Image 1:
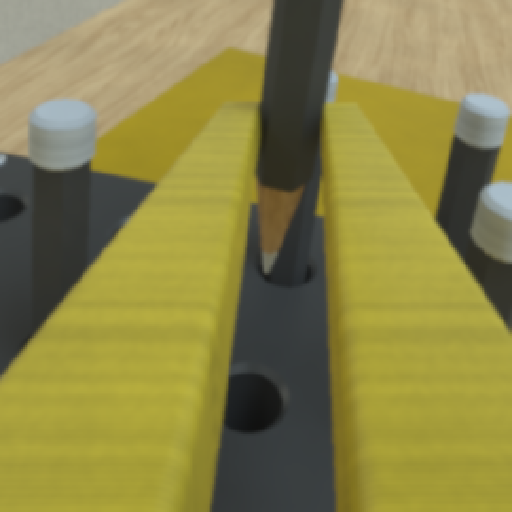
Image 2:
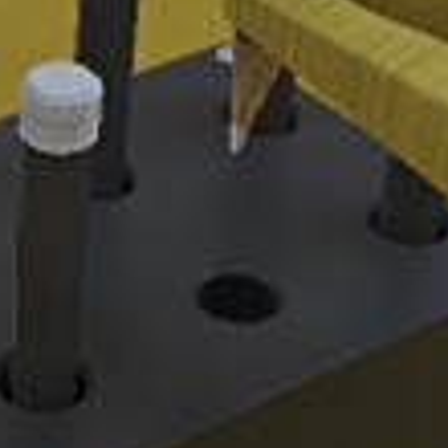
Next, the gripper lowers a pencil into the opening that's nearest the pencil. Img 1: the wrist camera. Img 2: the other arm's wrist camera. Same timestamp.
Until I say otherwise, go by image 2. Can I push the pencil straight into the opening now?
No. Tilt the pencil's top 5° left and 3° to the far side, pivoting on its lower end. Move the pencil 0.35 cm right and 0.28 cm to the near side. Then push it straight in.
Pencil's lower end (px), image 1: (266, 270)
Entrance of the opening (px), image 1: (248, 396)
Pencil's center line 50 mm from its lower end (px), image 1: (304, 25)
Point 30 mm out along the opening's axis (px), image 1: (267, 264)
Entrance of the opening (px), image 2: (237, 293)
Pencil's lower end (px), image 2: (234, 150)
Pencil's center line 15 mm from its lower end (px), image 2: (254, 70)
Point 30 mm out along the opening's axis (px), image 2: (259, 135)
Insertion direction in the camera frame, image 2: [-0.05, 0.82, 0.56]
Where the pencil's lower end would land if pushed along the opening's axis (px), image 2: (217, 279)
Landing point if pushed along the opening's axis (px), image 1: (251, 376)
